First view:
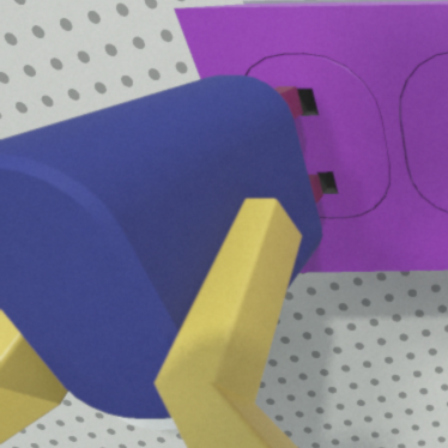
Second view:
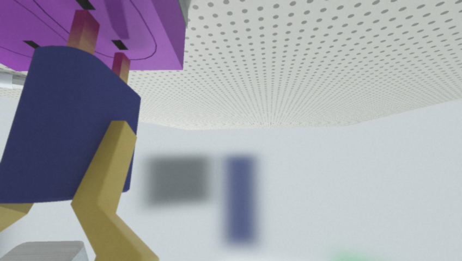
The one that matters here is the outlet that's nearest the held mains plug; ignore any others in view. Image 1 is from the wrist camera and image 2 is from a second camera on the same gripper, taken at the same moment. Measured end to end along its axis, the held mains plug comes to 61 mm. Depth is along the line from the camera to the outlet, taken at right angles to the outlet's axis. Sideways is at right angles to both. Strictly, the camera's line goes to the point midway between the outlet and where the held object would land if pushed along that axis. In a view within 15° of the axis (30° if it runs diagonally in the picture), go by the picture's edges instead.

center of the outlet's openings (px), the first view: [317, 144]
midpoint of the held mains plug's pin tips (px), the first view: [303, 144]
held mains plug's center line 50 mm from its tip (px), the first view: [153, 261]
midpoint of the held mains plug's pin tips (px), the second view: [108, 39]
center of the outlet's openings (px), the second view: [104, 26]
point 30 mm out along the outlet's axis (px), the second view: [90, 93]
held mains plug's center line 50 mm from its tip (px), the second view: [85, 160]
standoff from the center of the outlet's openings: 4.6 mm
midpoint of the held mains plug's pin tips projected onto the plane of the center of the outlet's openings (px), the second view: [110, 29]
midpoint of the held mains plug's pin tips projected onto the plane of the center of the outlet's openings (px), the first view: [311, 138]
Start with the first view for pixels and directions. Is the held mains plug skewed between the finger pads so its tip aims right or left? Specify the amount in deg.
0.0 degrees
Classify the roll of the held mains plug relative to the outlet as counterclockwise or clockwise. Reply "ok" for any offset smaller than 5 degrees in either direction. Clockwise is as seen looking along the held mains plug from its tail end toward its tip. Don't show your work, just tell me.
ok
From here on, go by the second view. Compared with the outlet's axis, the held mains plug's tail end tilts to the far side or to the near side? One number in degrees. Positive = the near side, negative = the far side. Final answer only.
0.0
